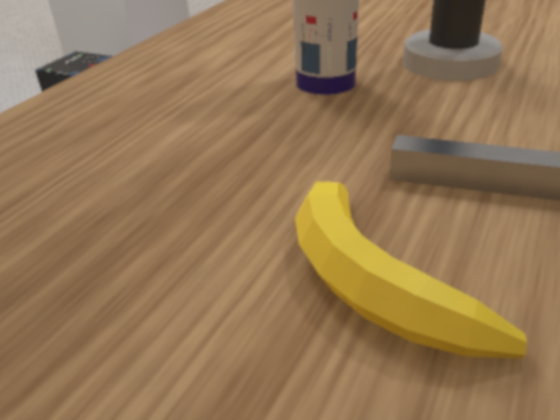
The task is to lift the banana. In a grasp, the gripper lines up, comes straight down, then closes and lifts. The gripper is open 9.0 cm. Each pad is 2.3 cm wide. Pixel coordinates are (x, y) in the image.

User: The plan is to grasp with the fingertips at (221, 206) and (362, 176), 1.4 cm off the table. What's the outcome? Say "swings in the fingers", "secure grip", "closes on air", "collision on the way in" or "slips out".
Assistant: slips out
